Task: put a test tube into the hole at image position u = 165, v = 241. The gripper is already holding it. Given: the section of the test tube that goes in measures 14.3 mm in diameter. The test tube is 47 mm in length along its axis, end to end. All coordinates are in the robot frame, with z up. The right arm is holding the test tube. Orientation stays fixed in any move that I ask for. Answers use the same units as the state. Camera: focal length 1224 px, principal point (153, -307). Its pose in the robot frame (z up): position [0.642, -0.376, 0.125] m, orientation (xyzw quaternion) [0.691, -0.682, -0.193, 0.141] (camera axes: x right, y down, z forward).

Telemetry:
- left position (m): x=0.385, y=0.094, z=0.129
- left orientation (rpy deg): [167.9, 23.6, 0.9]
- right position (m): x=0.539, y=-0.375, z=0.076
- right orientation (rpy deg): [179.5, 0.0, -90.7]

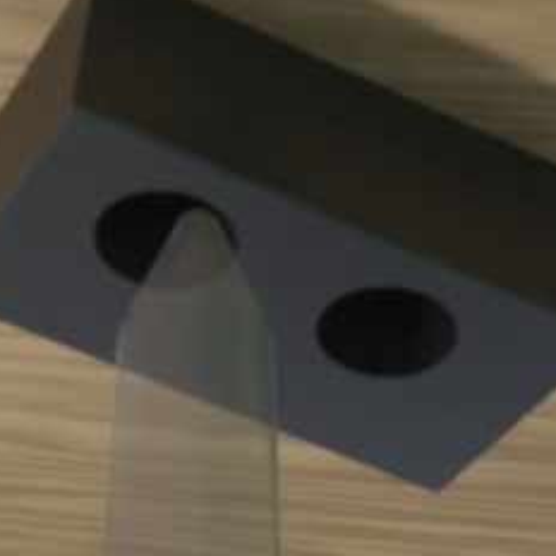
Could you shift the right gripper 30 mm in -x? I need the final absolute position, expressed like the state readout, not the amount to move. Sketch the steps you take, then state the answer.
Now at x=0.539, y=-0.375, z=0.076
Move by x=-0.030, y=0.000, z=0.000
x: 0.539 - 0.030 = 0.509
y: -0.375 + 0.000 = -0.375
z: 0.076 + 0.000 = 0.076
Answer: x=0.509, y=-0.375, z=0.076
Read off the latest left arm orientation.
[167.9, 23.6, 0.9]
